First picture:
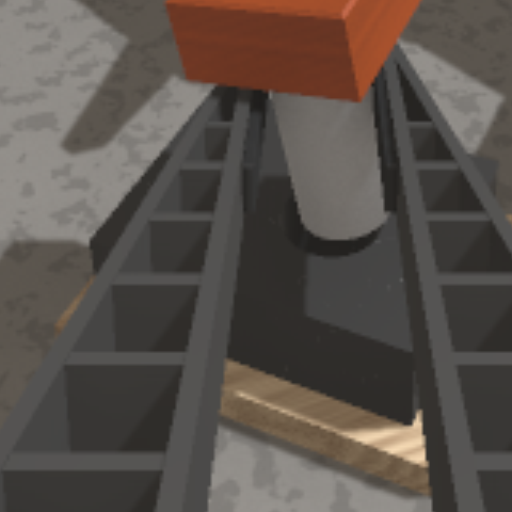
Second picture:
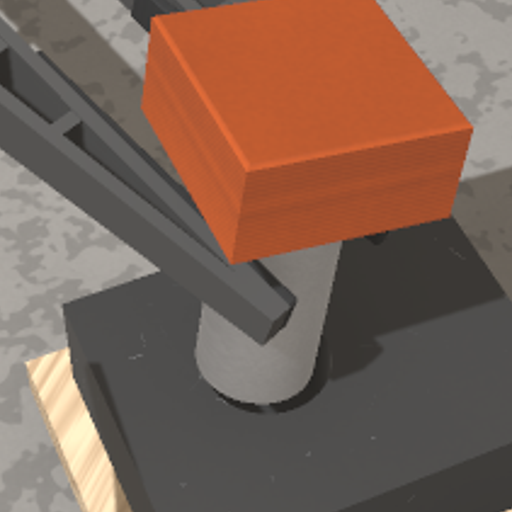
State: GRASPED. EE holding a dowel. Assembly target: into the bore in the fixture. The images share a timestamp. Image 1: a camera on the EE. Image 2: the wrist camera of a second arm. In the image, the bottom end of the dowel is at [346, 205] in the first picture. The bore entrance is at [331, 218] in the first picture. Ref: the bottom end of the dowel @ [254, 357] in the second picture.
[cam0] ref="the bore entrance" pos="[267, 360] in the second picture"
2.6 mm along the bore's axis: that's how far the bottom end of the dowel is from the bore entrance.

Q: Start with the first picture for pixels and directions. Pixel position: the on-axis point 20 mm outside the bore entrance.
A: [332, 112]
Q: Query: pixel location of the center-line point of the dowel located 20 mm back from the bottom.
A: [322, 96]
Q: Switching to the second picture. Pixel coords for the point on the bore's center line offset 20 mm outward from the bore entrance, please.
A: [266, 249]
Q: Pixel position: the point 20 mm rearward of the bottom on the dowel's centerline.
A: [278, 232]
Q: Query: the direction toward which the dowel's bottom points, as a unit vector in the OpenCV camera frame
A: [-0.13, 0.76, 0.63]
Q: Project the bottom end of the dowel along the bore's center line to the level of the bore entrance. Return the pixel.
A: [255, 371]
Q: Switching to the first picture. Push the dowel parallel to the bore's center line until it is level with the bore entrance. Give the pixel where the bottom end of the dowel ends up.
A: [346, 218]
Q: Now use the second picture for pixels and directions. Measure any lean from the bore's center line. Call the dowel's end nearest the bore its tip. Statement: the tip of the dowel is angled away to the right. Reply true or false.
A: false
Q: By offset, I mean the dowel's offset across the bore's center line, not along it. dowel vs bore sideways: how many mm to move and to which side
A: 1.5 mm, right
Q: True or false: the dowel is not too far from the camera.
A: True
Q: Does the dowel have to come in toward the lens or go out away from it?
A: out
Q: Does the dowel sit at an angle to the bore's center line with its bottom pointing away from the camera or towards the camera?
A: Towards
